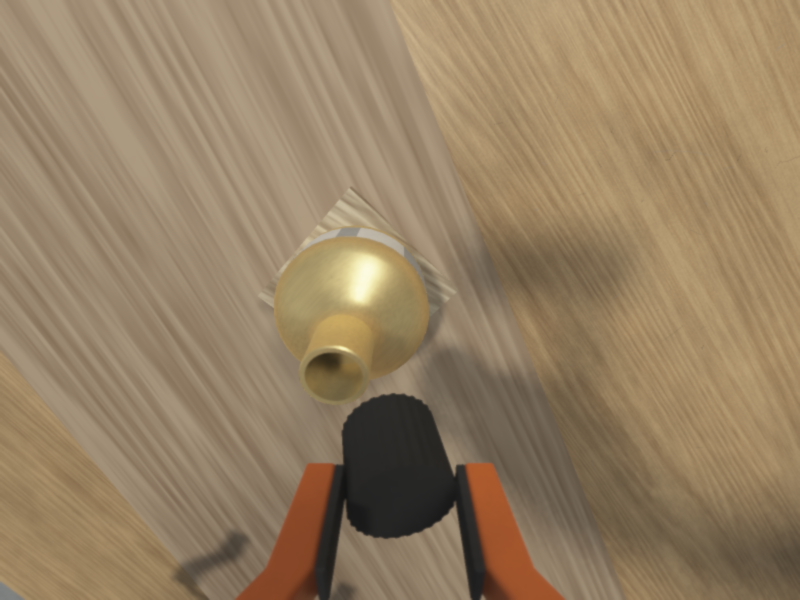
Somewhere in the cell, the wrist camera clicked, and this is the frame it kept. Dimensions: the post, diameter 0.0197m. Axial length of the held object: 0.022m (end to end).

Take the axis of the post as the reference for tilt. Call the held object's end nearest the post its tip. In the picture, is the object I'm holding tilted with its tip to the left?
Yes

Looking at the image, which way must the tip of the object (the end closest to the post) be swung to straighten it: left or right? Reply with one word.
right

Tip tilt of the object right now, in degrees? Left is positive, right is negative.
+11°

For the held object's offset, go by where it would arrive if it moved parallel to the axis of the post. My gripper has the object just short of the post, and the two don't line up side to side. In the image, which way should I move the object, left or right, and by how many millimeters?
Left, 17.1 mm

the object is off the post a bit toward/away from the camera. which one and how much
away, 10.8 mm

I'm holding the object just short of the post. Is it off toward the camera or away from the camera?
It's off away from the camera.

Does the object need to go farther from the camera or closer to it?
Closer to the camera, by 10.8 mm.

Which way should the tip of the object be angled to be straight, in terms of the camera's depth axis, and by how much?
Away from the camera, 3°
